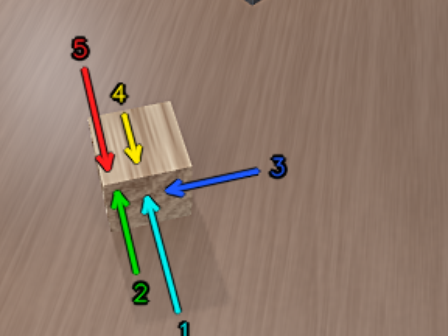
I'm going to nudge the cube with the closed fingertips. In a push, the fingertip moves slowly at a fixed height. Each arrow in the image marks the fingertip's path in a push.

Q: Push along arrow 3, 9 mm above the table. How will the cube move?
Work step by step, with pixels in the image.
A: The push goes from (256, 171) to (168, 190).
In the image, it goes mostly left.
The center of mass is at (140, 167). Projected to the push's height, it's at (141, 178).
The push's line passes below the center of mass.
Pushing left, below the center of mass, turns it clockwise.
Answer: It slides, and turns clockwise by about 20° (seen from above).
